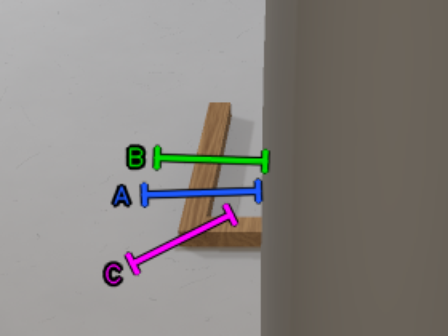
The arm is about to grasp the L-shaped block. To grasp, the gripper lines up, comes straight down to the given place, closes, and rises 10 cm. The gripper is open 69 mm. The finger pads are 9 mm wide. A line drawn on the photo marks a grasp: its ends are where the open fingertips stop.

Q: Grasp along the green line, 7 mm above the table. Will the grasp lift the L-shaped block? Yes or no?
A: Yes
